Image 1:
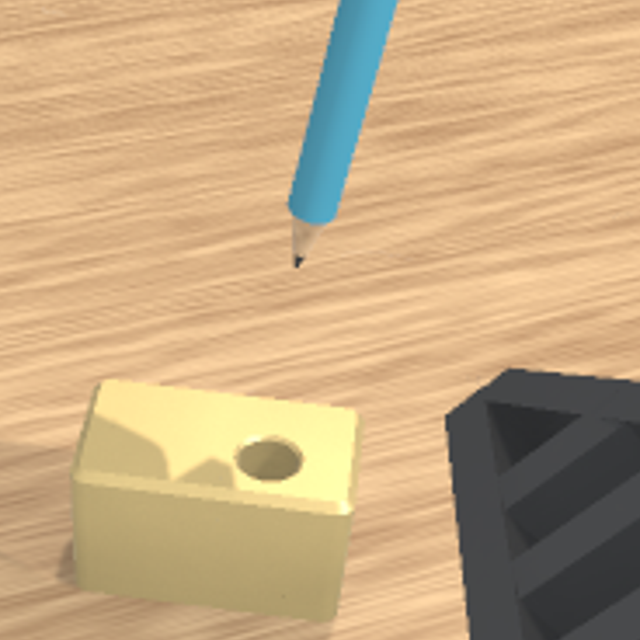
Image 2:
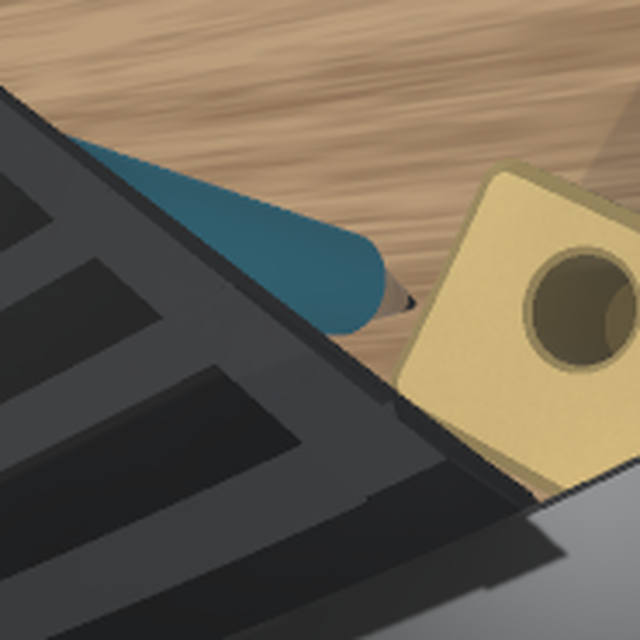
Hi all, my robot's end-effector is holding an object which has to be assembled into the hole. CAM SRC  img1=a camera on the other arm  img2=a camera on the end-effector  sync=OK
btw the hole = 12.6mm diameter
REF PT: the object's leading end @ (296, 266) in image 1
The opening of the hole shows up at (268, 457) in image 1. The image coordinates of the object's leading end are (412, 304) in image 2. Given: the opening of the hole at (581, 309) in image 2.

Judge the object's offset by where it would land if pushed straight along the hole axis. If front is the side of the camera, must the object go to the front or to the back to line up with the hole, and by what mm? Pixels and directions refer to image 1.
To the front, 3 mm.
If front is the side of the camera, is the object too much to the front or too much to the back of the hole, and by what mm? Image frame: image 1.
Too much to the back, 3 mm.
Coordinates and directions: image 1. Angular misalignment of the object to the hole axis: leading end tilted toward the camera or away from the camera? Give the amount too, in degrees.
away, 1°
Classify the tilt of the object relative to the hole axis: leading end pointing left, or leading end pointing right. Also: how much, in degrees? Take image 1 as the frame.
left, 8°
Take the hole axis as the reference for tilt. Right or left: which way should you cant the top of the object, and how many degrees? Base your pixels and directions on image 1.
Left, 8 degrees
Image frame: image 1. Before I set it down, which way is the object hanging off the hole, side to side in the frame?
Right
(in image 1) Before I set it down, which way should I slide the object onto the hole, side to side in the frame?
Left
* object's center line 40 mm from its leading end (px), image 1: (353, 56)
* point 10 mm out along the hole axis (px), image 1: (272, 419)
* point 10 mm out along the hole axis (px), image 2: (554, 304)
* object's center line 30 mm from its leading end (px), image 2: (213, 246)
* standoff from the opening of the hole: 43 mm
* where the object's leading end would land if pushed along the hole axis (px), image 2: (559, 329)
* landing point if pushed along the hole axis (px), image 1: (277, 448)
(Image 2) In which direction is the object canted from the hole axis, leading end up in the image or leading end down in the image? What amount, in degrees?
down, 3°
